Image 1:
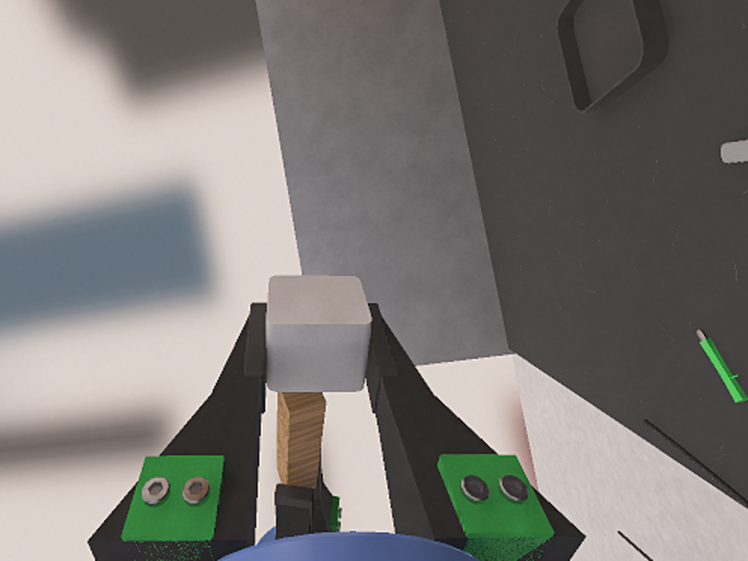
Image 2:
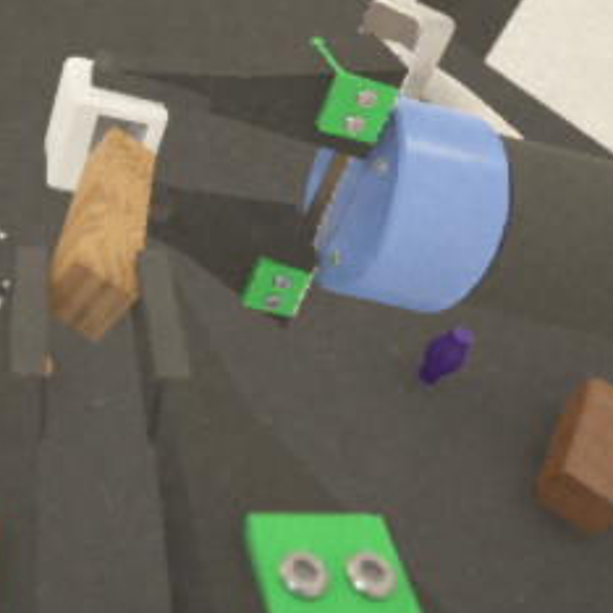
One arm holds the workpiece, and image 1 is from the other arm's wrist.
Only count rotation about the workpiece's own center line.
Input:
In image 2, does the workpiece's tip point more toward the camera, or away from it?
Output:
away
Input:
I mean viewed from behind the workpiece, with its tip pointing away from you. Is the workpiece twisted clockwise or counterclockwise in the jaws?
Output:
clockwise
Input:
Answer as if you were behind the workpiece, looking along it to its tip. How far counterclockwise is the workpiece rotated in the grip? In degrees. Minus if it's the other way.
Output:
-30
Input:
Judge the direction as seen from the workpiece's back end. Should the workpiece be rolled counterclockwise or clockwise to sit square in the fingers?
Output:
counterclockwise
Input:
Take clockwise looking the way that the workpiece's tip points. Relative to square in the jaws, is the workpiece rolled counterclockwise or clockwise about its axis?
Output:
clockwise
